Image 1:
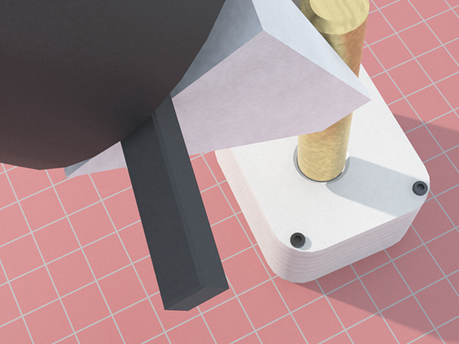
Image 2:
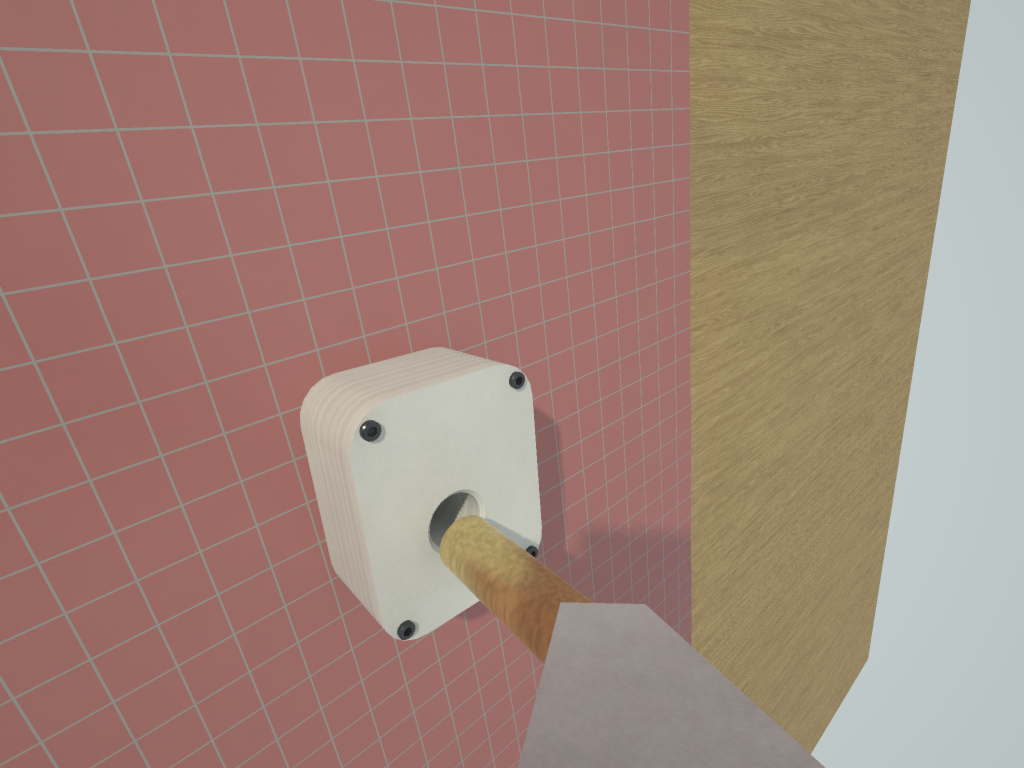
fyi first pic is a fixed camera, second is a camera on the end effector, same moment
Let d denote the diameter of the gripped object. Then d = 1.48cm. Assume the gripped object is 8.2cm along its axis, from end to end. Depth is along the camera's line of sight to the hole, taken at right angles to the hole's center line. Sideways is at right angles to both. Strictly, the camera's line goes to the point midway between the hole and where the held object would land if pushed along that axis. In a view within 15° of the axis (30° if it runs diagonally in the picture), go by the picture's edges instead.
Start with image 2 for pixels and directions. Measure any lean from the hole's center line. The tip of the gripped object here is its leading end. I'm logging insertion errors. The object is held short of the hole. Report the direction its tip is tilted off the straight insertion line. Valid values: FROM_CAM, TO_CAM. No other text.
FROM_CAM

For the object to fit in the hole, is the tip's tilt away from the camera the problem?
Yes

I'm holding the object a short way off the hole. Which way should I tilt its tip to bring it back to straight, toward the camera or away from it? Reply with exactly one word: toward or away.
toward

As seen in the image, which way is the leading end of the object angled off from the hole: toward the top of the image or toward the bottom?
top

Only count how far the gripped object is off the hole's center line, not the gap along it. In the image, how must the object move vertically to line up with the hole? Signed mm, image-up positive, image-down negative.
+2.9 mm

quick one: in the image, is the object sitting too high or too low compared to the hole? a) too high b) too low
b
